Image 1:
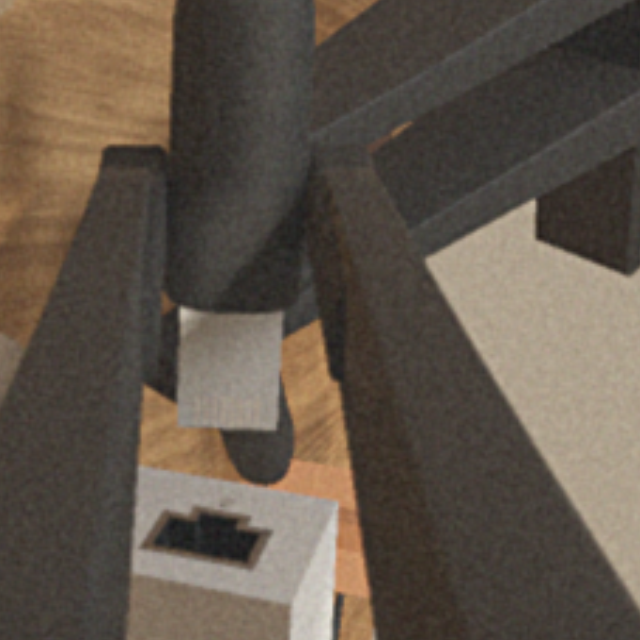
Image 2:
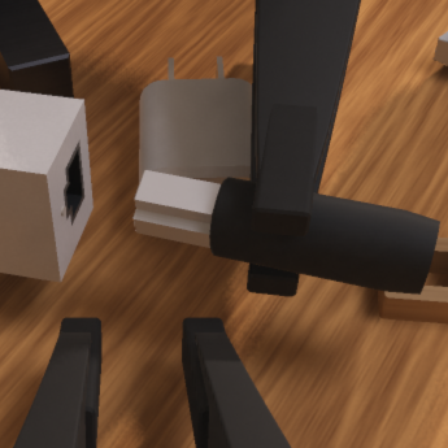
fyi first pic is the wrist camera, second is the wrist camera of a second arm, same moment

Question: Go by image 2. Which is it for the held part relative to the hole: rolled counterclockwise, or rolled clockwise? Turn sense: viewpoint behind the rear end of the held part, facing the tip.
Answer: counterclockwise
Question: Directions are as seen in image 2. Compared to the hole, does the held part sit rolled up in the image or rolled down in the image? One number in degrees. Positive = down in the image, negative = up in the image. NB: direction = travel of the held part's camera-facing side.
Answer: +18
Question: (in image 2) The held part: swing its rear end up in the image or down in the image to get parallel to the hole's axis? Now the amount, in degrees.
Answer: up, 3°
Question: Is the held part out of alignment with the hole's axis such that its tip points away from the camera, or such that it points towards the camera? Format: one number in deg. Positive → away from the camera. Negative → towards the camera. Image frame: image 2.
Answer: +3
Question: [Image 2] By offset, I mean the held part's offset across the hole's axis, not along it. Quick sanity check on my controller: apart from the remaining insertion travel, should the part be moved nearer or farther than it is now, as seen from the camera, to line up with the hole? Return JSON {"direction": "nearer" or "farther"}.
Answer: {"direction": "farther"}
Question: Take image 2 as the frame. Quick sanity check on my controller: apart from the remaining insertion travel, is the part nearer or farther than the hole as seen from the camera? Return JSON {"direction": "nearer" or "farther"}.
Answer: {"direction": "nearer"}
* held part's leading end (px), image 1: (226, 417)
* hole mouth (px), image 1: (206, 539)
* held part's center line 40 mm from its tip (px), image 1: (241, 83)
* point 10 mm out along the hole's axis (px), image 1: (208, 465)
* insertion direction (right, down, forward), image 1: [-0.02, 0.95, 0.32]
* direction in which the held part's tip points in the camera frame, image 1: [-0.04, 0.97, 0.25]
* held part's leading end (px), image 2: (142, 201)
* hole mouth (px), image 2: (75, 183)
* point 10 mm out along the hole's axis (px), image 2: (124, 190)
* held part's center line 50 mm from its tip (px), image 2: (410, 254)
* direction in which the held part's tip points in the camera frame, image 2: [-0.94, -0.23, 0.24]
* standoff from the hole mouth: 14.6 mm
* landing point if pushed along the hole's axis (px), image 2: (69, 190)
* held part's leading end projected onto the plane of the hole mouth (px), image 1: (223, 525)
